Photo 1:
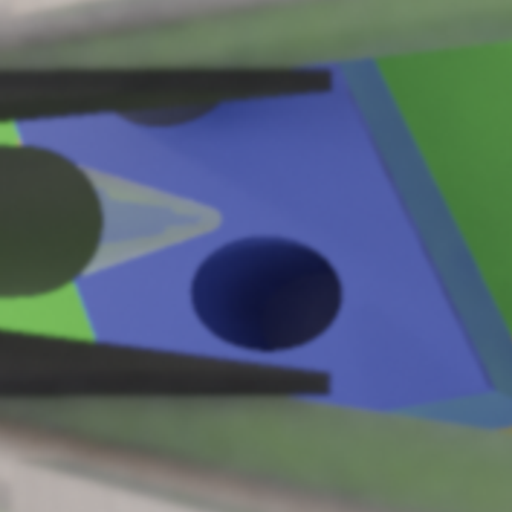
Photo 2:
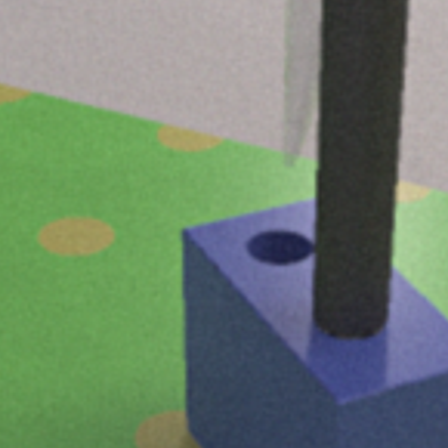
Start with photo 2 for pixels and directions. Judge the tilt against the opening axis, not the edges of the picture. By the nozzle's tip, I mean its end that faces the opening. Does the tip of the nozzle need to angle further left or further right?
Further right
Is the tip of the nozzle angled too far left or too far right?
Too far left
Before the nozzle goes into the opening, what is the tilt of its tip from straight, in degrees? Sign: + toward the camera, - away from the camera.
+10°
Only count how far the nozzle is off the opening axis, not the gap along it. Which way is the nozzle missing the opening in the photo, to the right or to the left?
It's missing it to the right.
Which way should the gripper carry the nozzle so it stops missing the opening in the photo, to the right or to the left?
It should carry it to the left.
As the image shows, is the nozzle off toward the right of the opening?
Yes
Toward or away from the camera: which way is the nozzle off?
Toward the camera
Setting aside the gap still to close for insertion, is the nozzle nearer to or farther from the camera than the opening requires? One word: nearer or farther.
nearer
